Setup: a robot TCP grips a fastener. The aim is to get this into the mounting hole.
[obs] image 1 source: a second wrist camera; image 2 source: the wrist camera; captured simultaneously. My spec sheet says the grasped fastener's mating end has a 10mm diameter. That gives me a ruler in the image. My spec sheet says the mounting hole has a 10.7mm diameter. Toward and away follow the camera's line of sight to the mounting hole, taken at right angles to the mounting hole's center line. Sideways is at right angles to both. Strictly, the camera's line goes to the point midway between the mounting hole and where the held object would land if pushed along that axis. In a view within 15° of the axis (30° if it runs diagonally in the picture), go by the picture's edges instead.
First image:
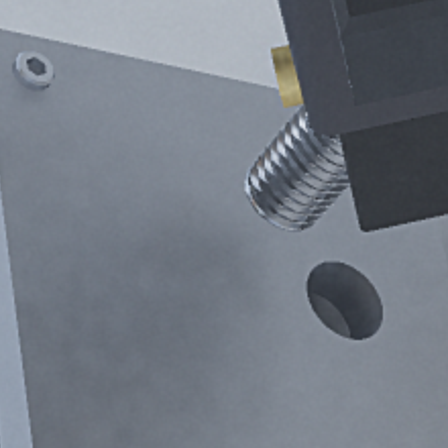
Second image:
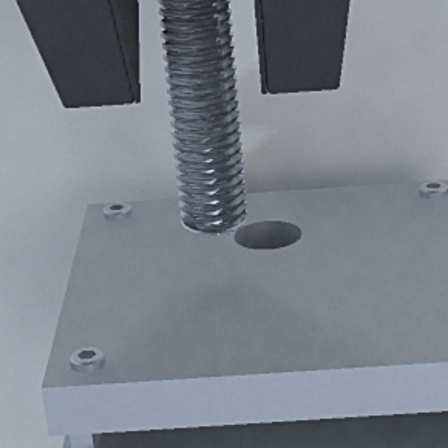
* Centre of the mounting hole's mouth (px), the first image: [345, 300]
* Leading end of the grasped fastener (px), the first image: [281, 196]
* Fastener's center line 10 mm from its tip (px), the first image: [323, 148]
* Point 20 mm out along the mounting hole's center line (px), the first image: [439, 213]
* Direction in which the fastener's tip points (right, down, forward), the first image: [-0.54, 0.46, 0.70]
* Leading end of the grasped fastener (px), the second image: [214, 222]
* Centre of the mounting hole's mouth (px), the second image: [267, 234]
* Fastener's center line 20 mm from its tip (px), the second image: [202, 93]
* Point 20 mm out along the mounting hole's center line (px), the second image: [259, 113]
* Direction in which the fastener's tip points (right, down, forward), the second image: [0.07, 0.88, 0.48]
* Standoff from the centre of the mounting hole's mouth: 8 mm
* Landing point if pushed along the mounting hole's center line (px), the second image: [219, 272]
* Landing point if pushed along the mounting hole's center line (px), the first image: [246, 232]

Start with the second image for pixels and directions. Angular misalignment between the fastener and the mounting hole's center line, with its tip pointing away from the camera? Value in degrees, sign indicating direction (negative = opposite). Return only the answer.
2

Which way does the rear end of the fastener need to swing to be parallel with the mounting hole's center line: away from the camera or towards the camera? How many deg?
2° away

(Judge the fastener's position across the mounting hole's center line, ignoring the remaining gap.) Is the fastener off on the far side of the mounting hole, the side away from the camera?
No

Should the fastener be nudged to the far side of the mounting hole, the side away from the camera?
Yes

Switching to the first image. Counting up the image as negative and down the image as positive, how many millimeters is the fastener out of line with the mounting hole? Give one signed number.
-14 mm

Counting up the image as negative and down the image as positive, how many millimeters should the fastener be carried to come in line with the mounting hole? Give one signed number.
+14 mm

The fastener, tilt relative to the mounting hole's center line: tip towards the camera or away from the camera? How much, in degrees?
2° away
